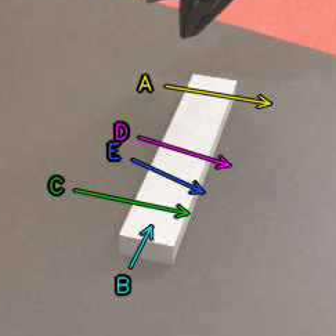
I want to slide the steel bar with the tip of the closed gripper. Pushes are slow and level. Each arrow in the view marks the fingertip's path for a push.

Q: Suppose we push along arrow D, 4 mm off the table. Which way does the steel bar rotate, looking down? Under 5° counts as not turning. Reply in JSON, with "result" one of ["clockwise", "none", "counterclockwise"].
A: {"result": "clockwise"}
